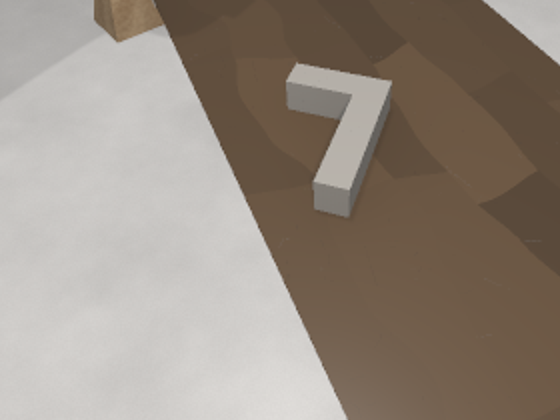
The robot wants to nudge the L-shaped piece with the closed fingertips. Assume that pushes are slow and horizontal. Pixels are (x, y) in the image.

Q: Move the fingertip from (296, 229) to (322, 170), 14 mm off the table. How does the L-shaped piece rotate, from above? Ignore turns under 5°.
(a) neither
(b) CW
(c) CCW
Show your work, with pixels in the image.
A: In the image, it goes mostly up.
The center of mass is at (345, 125). Projected to the push's height, it's at (345, 118).
The push's line passes through the center of mass.
Pushing up, through the center of mass, slides it with almost no turn.
Answer: a
